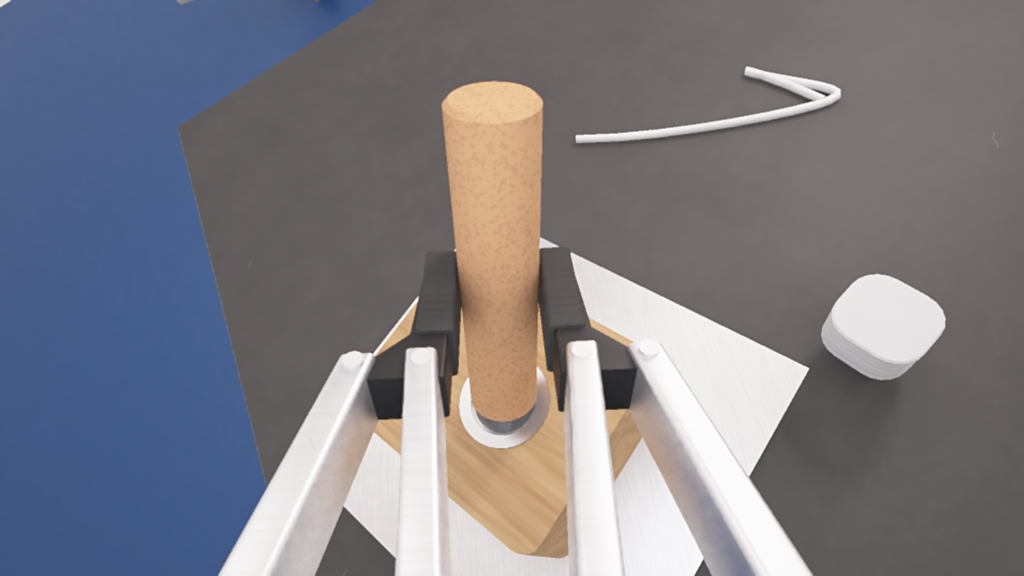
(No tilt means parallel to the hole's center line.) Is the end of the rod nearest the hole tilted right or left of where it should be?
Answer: left
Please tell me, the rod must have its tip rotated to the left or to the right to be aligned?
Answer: To the right.
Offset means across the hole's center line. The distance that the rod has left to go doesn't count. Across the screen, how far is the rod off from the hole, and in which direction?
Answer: 3 mm to the right
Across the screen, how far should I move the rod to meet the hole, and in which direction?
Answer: 3 mm to the left
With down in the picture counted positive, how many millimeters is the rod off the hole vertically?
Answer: 2 mm
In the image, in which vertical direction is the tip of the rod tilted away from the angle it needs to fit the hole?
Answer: Down
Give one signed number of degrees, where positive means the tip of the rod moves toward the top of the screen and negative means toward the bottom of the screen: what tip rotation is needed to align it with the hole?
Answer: 23
